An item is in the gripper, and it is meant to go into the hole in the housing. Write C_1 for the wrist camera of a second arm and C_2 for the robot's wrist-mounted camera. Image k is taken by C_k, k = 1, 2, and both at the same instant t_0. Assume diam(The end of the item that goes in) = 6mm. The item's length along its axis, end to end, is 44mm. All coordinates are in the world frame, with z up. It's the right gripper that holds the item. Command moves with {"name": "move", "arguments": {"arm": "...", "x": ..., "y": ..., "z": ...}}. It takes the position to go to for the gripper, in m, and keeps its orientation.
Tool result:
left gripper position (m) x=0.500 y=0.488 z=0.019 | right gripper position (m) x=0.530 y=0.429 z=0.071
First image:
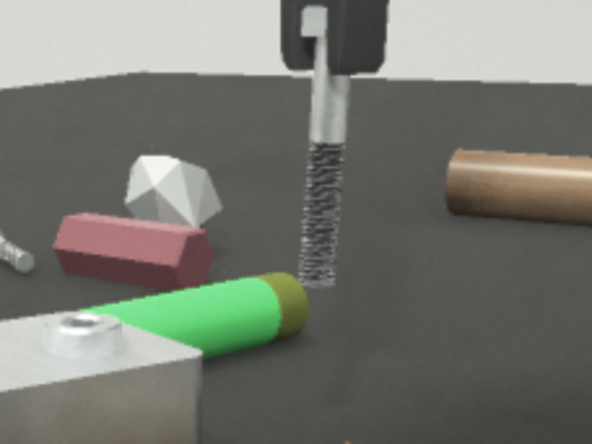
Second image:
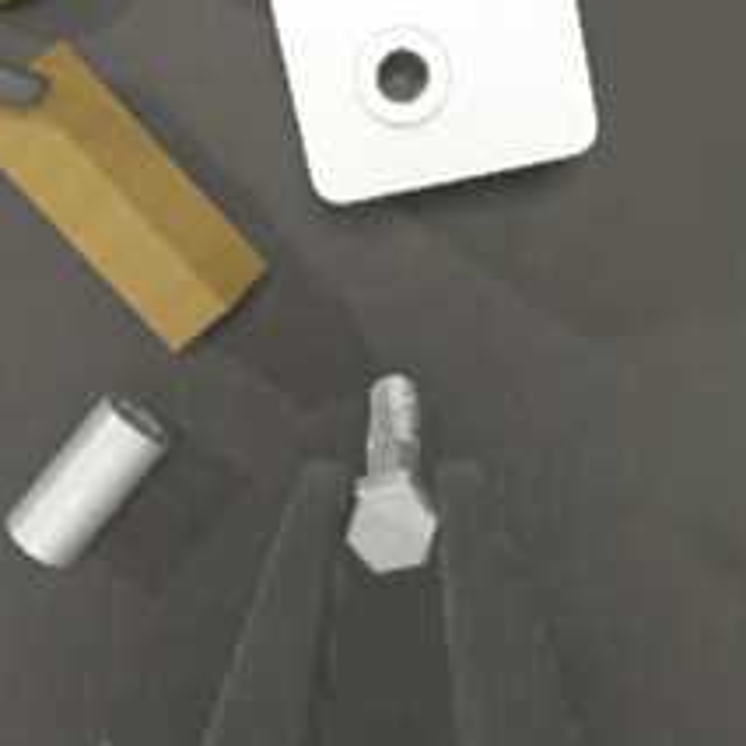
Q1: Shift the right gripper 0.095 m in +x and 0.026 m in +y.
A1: {"name": "move", "arguments": {"arm": "right", "x": 0.625, "y": 0.455, "z": 0.071}}
